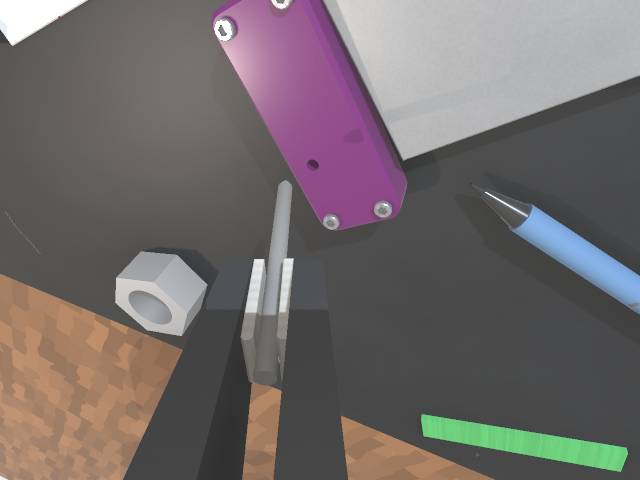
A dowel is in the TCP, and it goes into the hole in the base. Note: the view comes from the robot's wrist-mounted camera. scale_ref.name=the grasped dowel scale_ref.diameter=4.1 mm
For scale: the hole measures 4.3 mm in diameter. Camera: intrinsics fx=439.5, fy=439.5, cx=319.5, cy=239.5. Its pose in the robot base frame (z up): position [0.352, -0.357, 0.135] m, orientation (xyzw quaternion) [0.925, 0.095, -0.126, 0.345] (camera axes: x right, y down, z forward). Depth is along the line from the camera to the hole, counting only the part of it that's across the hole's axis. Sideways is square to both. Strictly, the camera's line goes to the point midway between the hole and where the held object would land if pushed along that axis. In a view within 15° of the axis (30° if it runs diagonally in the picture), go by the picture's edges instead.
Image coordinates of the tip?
[285, 183]

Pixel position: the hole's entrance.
[312, 165]

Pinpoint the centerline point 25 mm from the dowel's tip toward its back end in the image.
[280, 233]

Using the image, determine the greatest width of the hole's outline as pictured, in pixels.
13

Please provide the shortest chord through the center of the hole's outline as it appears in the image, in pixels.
11

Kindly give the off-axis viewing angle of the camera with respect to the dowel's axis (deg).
30

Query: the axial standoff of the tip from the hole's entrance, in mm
18.2

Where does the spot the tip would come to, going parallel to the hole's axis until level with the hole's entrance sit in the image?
[305, 154]

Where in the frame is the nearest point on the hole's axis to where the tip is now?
[293, 195]

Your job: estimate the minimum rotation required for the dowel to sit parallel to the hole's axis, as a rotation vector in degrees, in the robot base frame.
[5, -18, 0]

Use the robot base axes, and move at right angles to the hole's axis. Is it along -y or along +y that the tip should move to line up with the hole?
-y

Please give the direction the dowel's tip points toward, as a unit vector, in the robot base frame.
[-0.30, -0.09, -0.95]

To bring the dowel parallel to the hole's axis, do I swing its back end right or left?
Left

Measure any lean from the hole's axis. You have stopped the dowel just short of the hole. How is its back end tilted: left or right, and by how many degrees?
Right, 14°

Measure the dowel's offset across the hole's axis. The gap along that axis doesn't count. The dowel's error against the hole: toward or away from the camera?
Toward

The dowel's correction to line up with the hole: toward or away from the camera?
Away

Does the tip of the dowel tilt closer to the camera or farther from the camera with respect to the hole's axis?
Farther

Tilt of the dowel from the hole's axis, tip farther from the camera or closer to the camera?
Farther

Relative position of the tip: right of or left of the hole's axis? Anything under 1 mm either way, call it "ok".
Left

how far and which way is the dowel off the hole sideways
3.8 mm left

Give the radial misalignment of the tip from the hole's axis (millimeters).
4.4
